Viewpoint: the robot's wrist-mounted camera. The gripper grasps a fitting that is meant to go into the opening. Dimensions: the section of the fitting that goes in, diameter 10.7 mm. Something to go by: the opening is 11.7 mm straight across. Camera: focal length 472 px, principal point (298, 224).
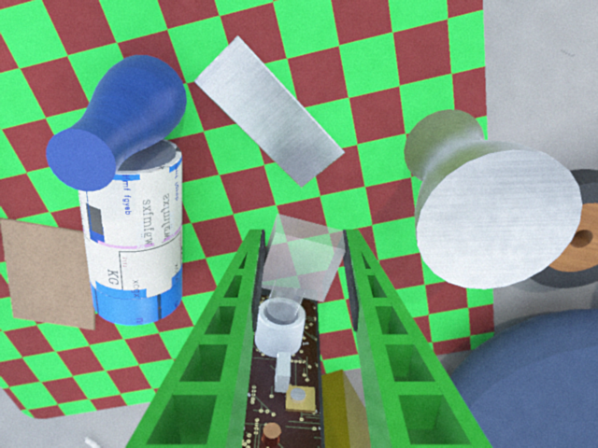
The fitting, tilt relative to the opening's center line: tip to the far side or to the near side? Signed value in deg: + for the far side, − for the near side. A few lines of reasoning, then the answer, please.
If it were straight, the fitting would be seen about 49° from end-on
It's seen about 48° from end-on
Its rear end leans 49 - 48 = 1° to the near side, so its tip points to the far side
=> +1

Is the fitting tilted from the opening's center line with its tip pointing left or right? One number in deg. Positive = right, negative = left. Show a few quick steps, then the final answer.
Tip at (281, 309)
30 mm back along its center line: (306, 242)
If it were straight, that would be at (290, 237)
The difference has a component of 16.6 px right
At about 3.19 px/mm, that's 16.6 / 3.19 = 5.2 mm
Its rear end leans asin(5.2 / 30) = 10° that way, so its tip points left
=> -10

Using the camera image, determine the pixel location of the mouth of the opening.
(281, 312)

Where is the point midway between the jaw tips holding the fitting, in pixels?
(303, 239)

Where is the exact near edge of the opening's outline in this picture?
(280, 323)

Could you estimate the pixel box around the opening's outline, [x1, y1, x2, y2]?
[264, 301, 298, 324]

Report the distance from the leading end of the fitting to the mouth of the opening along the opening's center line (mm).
1.0 mm

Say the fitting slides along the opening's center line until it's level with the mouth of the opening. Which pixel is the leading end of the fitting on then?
(280, 312)

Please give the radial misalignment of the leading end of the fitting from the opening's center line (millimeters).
0.3 mm
